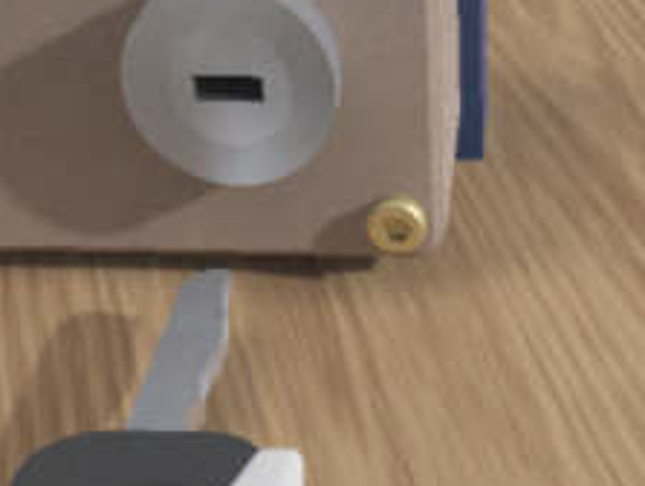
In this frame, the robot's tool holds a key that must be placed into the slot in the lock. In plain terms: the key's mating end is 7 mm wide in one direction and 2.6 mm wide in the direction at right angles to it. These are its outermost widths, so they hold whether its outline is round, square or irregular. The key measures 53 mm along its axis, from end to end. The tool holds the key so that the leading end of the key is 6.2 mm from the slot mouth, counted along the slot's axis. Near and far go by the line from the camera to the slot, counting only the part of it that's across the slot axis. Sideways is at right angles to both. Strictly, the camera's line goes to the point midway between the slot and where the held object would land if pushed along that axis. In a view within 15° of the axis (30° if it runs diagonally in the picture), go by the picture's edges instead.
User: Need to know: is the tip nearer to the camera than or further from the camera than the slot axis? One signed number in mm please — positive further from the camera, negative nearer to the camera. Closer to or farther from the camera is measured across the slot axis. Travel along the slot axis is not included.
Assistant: +19
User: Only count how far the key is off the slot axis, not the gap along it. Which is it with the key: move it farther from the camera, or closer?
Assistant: Move it closer to the camera, 19 mm.
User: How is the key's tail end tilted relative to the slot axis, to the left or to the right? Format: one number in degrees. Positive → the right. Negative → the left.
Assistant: -1
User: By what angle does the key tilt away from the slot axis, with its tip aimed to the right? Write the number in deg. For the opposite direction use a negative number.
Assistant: +1
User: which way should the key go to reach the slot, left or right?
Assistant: left
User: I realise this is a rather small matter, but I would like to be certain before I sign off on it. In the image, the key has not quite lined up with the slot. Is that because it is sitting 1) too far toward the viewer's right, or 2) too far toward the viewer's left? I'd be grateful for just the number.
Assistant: 1
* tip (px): (220, 279)
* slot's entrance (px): (228, 88)
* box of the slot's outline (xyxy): [192, 74, 264, 102]
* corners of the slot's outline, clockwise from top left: (192, 74), (262, 75), (264, 102), (195, 100)
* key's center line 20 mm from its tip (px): (183, 383)
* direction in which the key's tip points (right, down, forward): [0.02, -0.62, 0.79]
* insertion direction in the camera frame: [0.00, -0.62, 0.78]
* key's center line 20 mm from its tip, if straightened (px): (186, 384)
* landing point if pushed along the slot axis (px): (230, 251)
